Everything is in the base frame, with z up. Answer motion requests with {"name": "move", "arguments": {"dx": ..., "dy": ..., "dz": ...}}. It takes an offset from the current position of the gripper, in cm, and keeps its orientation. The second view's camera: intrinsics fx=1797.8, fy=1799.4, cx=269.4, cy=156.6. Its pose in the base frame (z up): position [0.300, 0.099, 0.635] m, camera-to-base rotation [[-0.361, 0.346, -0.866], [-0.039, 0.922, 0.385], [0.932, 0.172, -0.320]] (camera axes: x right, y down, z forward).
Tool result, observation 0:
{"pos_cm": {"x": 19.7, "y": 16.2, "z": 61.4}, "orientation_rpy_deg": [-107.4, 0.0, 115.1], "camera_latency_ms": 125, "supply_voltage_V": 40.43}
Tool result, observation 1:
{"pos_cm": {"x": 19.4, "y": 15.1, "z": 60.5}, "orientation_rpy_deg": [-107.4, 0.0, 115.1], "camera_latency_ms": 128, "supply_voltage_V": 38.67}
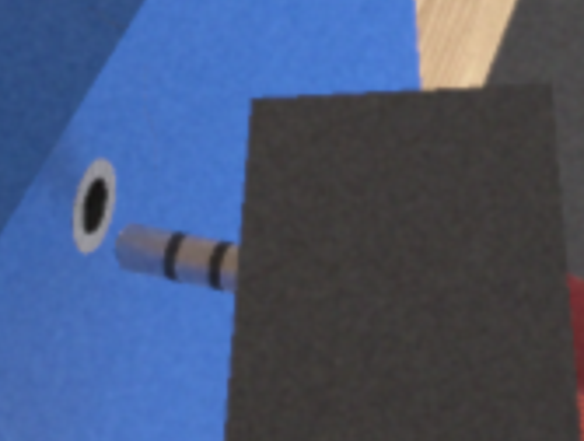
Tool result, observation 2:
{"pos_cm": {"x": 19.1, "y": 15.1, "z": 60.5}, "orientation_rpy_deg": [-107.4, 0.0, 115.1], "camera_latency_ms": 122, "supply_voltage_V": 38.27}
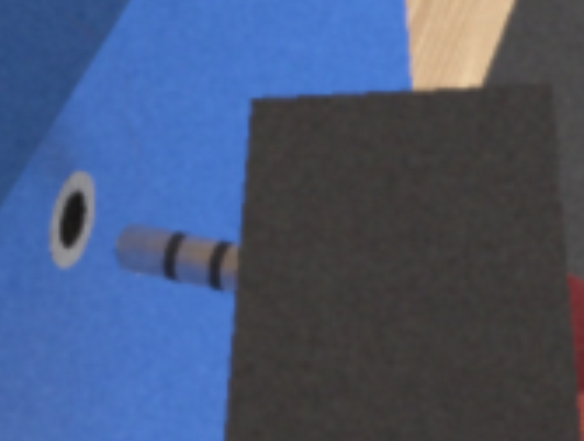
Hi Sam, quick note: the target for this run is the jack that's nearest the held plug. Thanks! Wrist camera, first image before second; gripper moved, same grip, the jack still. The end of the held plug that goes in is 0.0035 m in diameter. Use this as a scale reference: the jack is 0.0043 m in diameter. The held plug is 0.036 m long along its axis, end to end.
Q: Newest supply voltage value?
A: 38.27 V
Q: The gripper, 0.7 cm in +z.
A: {"name": "move", "arguments": {"dx": 0.0, "dy": 0.0, "dz": 0.7}}
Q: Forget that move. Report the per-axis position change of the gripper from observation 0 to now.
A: {"x": -0.6, "y": -1.1, "z": -0.9}
